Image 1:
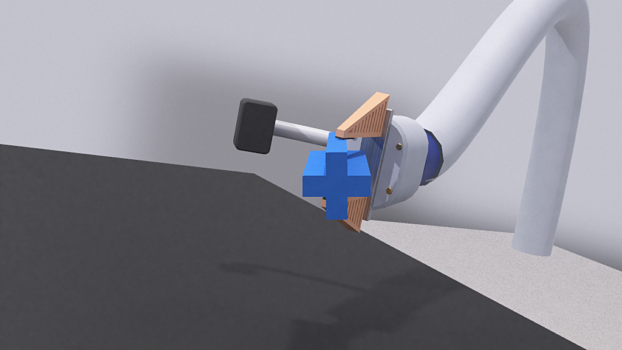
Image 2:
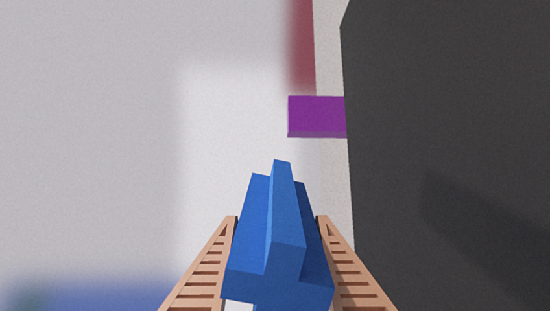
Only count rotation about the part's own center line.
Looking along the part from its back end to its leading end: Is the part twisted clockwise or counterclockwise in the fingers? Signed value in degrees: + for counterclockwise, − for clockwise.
-12
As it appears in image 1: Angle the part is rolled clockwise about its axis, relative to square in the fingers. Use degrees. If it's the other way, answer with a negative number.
-12
